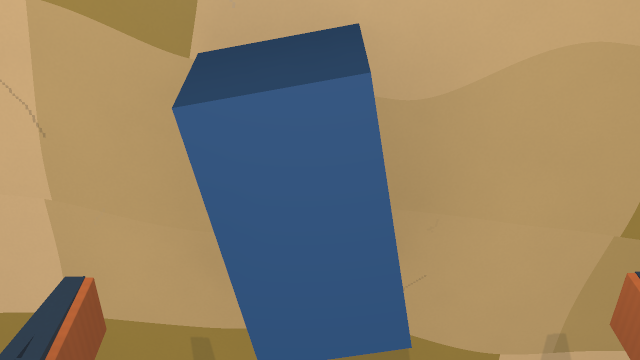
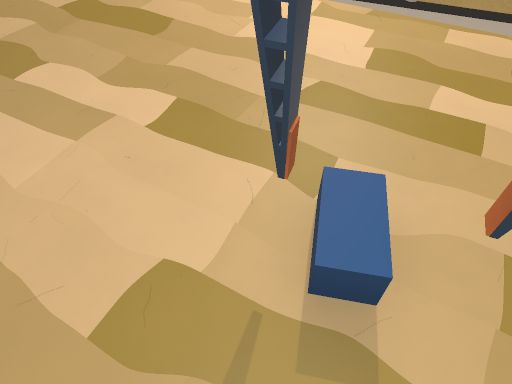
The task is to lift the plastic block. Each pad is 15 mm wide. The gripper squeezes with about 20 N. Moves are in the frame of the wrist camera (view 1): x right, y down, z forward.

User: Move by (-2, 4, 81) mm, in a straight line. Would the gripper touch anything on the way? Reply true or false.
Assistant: true

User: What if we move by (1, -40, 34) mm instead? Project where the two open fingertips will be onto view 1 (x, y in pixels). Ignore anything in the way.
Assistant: (151, 128) and (560, 126)

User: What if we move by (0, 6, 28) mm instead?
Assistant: (140, 303) and (563, 299)
